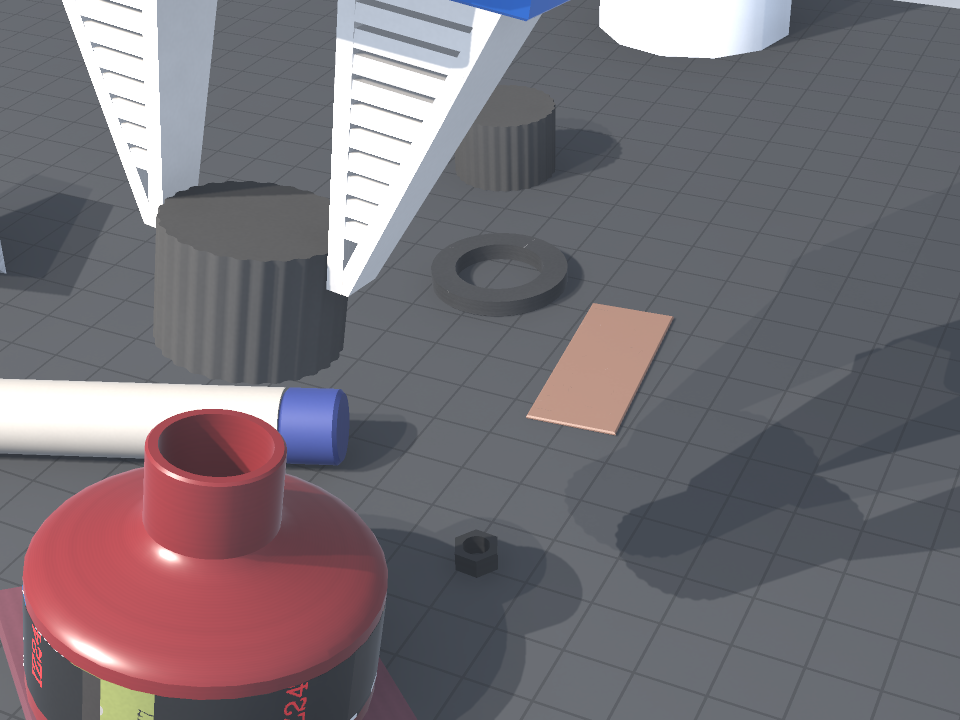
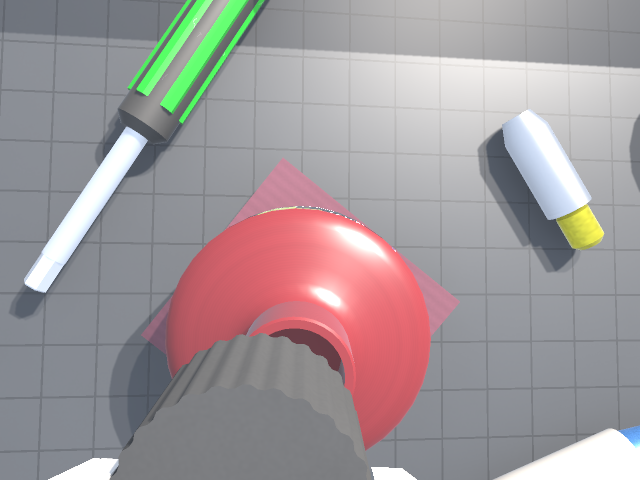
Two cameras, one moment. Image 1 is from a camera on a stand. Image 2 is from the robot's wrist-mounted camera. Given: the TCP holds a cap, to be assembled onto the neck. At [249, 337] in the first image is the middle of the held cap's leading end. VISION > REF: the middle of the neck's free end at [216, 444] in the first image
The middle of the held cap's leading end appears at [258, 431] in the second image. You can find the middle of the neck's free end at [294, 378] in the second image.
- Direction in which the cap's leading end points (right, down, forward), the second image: [-0.02, -0.09, 1.00]

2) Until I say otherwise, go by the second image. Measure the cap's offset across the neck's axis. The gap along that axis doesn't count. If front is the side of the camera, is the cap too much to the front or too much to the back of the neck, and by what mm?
Too much to the back, 1.2 mm.

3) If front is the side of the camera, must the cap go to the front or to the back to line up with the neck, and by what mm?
To the front, 1.2 mm.
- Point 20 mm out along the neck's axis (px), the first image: [222, 351]
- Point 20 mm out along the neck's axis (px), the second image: [290, 417]
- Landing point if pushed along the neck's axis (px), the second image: [269, 380]
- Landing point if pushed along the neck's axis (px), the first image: [241, 452]

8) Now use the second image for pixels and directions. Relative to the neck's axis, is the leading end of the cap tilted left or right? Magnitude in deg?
Left, 0.7°

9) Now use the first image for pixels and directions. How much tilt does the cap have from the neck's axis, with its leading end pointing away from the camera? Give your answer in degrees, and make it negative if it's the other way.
-0.7
